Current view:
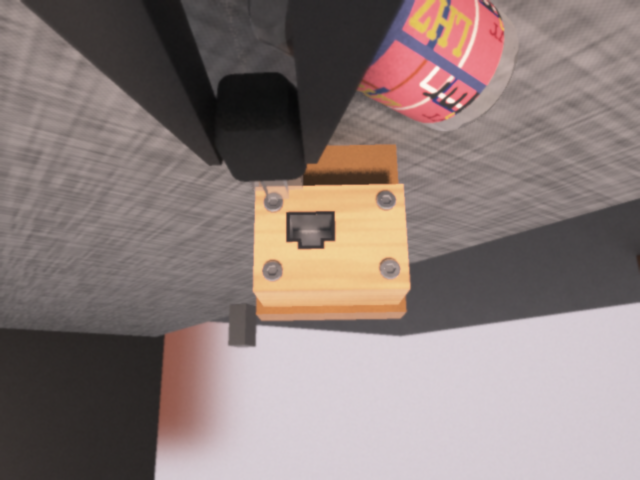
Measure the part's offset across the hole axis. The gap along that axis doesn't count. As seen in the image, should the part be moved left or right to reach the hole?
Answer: Right
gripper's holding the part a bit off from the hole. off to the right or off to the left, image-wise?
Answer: to the left
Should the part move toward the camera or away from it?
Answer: toward
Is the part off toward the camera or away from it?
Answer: away
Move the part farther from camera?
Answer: No
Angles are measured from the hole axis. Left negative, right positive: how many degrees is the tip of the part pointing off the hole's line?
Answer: 3°
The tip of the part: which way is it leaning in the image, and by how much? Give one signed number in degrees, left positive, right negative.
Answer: -3°
